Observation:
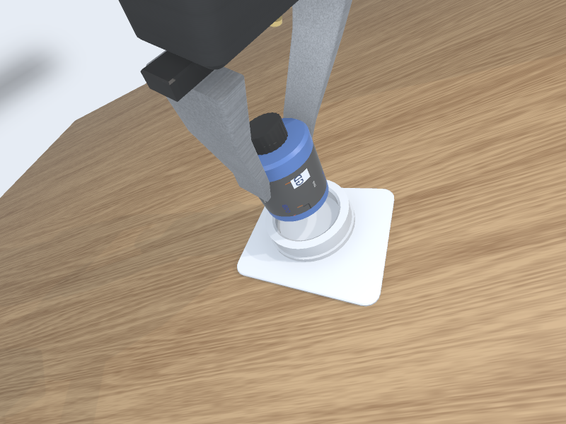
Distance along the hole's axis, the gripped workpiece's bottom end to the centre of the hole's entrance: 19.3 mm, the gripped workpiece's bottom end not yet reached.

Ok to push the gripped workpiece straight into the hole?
Yes. It's lined up and straight, so push it straight in.
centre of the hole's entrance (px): (304, 210)
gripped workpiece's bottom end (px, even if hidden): (297, 196)
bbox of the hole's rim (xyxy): [274, 185, 337, 239]
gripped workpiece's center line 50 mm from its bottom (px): (272, 148)
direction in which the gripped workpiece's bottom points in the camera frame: [0.37, 0.60, 0.71]
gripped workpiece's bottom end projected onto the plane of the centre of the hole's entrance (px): (304, 210)
